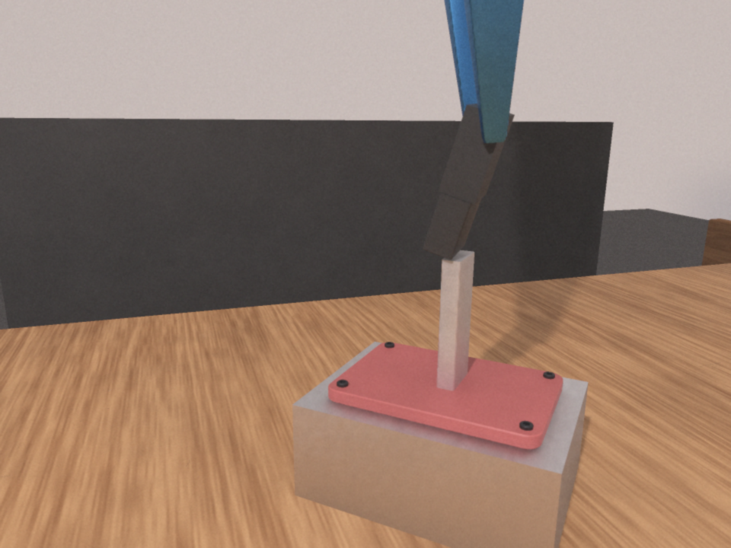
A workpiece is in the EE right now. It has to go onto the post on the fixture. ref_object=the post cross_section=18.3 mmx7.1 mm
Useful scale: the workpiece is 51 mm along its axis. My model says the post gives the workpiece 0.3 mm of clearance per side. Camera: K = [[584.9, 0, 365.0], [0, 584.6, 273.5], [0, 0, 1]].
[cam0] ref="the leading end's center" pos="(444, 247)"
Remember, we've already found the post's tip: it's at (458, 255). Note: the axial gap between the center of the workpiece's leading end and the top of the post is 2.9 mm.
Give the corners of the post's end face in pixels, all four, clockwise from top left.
(441, 259), (457, 249), (475, 251), (460, 261)
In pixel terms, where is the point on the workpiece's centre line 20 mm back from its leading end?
(461, 196)
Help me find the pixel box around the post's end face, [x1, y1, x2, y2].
[441, 249, 475, 261]
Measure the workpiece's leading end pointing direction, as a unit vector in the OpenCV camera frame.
[-0.26, 0.88, 0.39]
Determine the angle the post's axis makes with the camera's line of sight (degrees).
77
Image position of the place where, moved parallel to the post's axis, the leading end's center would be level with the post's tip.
(443, 254)
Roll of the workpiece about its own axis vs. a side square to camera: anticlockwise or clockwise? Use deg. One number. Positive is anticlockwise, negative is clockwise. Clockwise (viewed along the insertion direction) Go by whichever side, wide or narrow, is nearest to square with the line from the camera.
-9
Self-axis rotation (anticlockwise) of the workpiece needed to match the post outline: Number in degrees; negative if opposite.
-5
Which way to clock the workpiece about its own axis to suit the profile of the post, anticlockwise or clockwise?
Clockwise
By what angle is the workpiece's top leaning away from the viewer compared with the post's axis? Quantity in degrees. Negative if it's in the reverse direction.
-6
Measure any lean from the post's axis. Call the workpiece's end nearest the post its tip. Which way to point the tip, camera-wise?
Toward the camera.
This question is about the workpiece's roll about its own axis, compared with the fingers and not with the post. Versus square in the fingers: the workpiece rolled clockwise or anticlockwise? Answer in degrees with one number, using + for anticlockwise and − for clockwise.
-20
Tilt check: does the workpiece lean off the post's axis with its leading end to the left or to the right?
Left
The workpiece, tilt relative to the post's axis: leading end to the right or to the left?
Left
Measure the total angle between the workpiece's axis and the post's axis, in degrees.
17
